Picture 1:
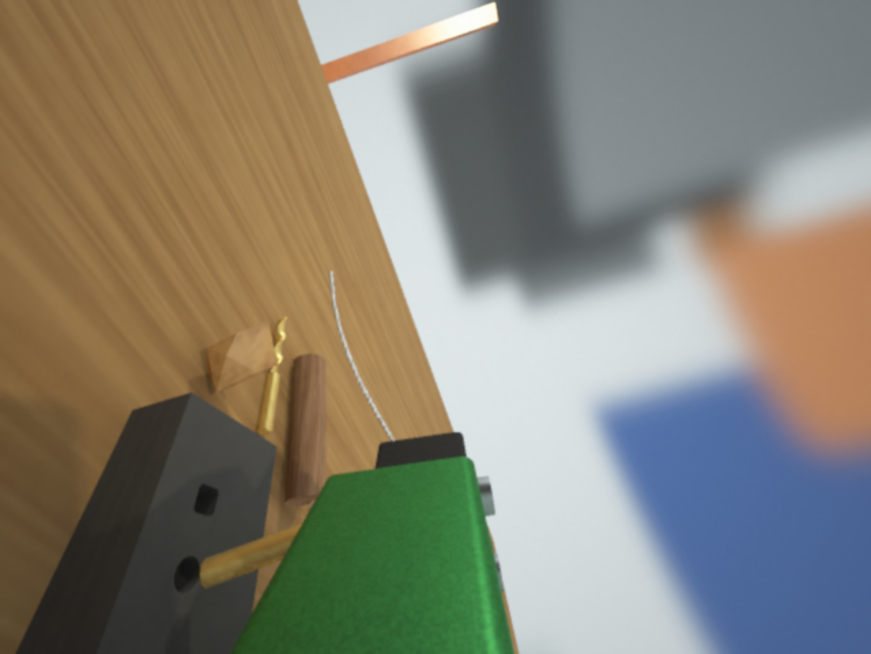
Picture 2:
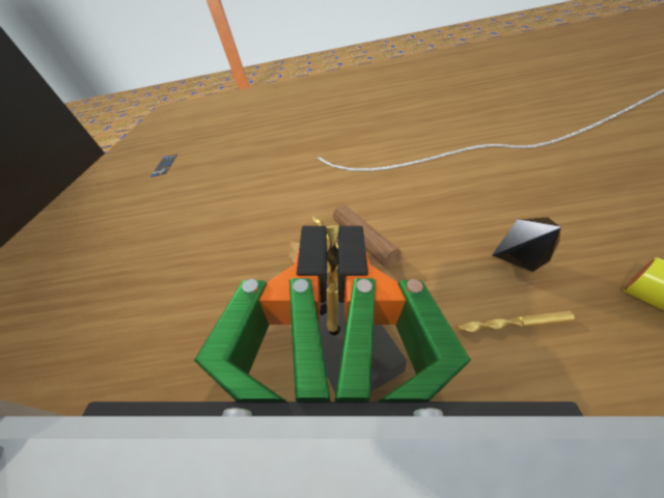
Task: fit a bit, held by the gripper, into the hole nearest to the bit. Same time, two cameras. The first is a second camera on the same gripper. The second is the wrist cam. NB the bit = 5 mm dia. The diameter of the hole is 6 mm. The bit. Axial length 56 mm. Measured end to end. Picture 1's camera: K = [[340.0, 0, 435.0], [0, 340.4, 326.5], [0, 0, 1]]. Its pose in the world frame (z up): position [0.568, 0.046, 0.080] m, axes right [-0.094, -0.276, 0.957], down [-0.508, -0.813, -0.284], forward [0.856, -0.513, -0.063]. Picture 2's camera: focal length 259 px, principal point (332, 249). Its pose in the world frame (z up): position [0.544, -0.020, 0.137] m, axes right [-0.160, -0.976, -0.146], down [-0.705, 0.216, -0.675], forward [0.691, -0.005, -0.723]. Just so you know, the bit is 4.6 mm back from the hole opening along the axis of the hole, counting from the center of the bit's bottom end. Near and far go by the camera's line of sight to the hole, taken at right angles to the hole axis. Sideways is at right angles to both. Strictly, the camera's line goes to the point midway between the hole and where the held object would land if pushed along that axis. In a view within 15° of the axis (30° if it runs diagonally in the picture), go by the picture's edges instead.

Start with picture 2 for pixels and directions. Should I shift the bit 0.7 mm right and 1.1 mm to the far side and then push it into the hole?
No. Swing the bit's back end 12° left and 12° to the near side, pivoting on its leading end. Then make that move, and guide it straight in.
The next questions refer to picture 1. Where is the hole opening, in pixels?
(187, 573)
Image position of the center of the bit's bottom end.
(204, 573)
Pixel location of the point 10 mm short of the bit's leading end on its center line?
(259, 553)
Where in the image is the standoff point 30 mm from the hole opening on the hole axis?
(330, 536)
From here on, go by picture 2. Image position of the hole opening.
(334, 329)
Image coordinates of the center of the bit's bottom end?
(332, 328)
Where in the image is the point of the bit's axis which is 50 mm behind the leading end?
(332, 239)
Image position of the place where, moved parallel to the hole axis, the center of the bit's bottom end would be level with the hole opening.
(334, 332)
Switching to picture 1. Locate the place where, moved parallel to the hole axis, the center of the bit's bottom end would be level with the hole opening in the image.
(182, 579)
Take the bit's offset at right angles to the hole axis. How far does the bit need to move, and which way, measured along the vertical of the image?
0.7 mm toward the top
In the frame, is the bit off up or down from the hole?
down
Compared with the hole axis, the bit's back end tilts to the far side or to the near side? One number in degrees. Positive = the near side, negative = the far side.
-15
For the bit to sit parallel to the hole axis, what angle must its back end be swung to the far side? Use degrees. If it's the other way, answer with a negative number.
-15
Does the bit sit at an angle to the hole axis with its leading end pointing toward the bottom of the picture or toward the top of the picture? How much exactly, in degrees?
Down, 5°
